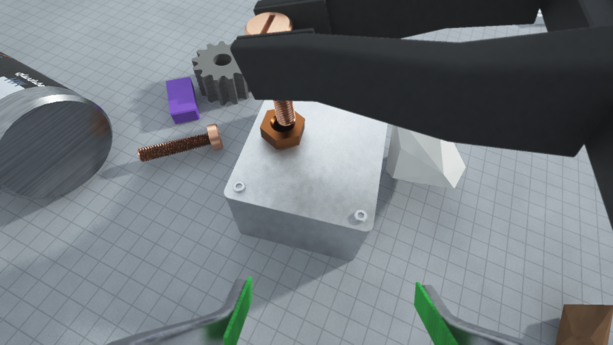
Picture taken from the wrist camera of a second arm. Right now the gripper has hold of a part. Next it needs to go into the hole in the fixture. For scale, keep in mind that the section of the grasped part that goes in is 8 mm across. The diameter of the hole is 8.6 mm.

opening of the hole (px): x=282, y=122
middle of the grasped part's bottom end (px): x=286, y=119
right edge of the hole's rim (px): x=292, y=122
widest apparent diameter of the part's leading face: 18 px
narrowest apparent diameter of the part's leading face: 13 px
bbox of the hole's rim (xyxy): [273, 115, 292, 130]
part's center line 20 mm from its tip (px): x=279, y=83
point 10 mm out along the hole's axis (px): x=282, y=106
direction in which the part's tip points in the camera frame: [0.07, 0.55, 0.83]
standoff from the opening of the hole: 2.5 mm
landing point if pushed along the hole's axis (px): x=286, y=123
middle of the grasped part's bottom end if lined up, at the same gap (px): x=282, y=118
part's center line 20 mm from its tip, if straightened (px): x=285, y=83
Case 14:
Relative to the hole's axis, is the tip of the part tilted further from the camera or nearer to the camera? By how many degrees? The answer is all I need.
1 deg nearer
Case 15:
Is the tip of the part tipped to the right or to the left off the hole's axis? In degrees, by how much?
7 deg right
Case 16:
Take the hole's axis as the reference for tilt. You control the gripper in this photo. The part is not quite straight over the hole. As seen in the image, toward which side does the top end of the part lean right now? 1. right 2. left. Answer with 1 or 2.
2
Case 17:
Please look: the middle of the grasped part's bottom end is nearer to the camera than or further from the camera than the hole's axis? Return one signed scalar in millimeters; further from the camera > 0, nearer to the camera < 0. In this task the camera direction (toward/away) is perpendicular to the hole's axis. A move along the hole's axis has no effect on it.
-0.3
